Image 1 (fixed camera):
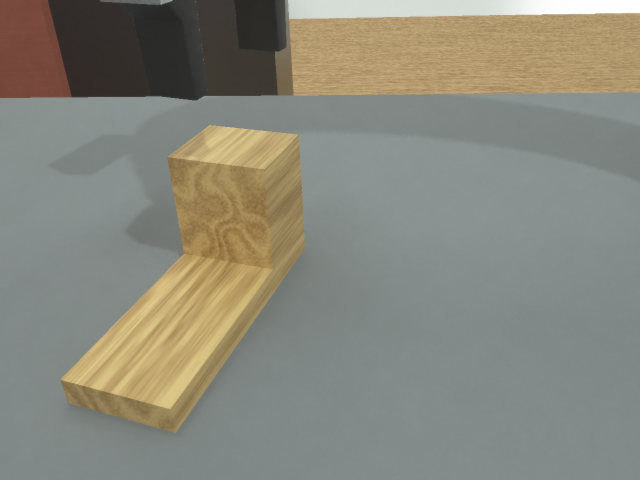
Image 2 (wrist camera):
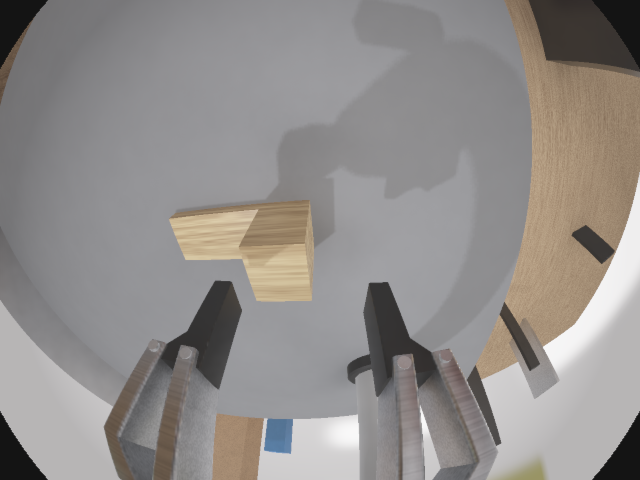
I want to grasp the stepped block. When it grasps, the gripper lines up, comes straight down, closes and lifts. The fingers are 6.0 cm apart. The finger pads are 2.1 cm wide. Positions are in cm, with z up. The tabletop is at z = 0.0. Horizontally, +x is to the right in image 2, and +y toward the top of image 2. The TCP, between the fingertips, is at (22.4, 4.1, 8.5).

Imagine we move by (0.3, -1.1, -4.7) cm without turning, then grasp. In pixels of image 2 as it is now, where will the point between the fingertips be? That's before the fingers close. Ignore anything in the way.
(310, 256)

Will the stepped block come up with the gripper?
No.

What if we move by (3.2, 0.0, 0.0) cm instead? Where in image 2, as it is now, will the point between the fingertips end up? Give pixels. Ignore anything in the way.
(369, 299)

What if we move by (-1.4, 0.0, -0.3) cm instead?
(270, 293)
